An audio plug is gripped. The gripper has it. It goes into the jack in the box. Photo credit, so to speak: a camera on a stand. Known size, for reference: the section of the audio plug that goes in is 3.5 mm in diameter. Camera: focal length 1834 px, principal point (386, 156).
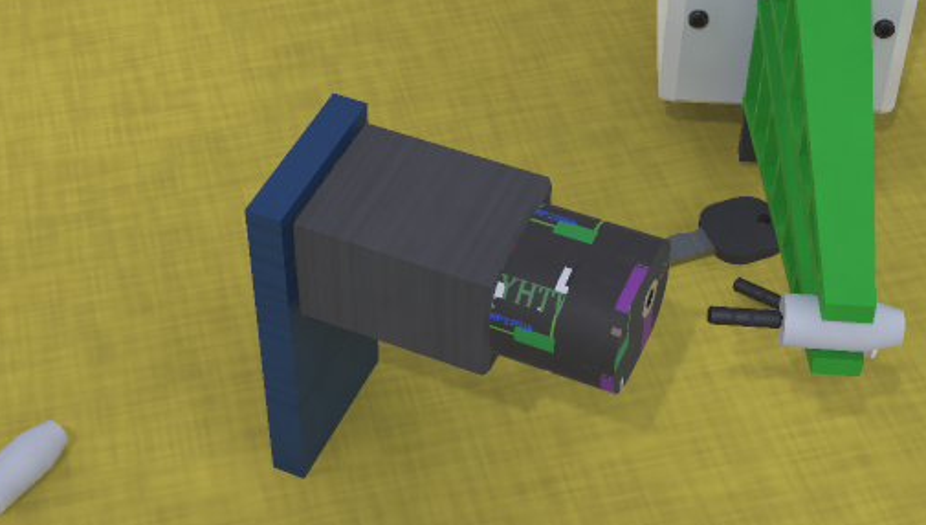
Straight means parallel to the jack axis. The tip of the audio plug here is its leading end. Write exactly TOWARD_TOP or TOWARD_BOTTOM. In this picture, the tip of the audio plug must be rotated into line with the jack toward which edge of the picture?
TOWARD_TOP
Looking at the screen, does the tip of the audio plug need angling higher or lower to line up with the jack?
Higher
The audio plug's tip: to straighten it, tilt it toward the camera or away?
Away, by 14°.
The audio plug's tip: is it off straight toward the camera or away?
Toward, by 14°.
